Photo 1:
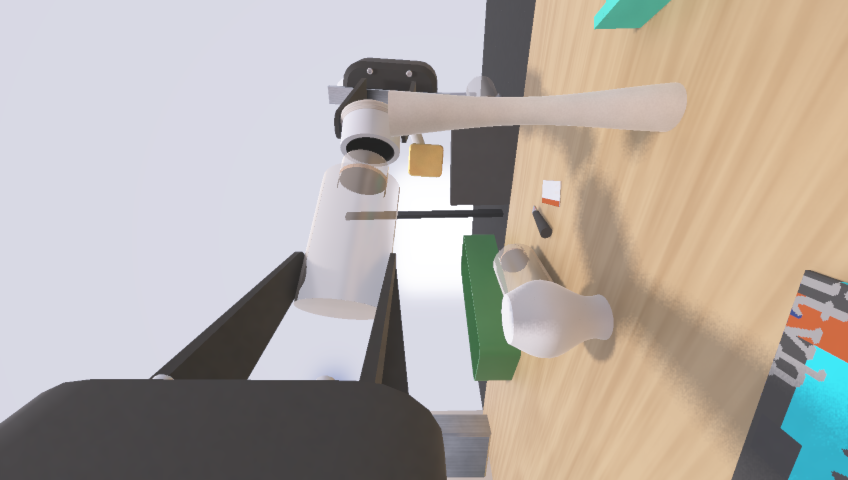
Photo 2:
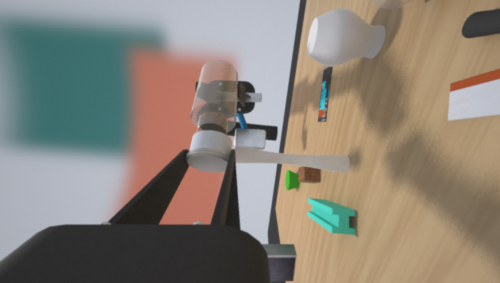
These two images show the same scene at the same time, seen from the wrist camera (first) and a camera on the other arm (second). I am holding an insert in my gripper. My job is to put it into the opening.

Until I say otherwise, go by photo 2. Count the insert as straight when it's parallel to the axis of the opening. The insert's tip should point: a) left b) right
a

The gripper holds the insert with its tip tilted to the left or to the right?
The tip is tilted to the right.

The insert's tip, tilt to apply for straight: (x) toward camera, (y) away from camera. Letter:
y

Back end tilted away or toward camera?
away

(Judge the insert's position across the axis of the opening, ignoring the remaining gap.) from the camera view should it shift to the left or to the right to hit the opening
to the right

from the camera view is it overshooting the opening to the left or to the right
to the left

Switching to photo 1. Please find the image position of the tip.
(366, 164)

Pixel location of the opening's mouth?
(370, 151)

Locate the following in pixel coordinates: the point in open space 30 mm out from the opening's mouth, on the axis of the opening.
(367, 195)

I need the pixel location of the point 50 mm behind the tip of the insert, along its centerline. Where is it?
(353, 237)

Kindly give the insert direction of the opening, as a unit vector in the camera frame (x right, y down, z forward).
[0.01, -0.95, 0.31]

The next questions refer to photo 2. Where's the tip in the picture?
(211, 132)

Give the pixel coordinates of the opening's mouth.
(212, 141)

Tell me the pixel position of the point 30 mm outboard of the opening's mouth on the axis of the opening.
(217, 115)

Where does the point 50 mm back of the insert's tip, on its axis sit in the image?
(216, 98)

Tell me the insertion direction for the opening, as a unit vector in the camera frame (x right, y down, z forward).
[-0.05, 0.86, -0.51]

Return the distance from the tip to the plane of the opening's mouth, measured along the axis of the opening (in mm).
9.2 mm

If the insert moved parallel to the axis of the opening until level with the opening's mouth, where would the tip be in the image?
(210, 141)

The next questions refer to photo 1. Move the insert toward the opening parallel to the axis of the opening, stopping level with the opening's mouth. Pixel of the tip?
(367, 151)
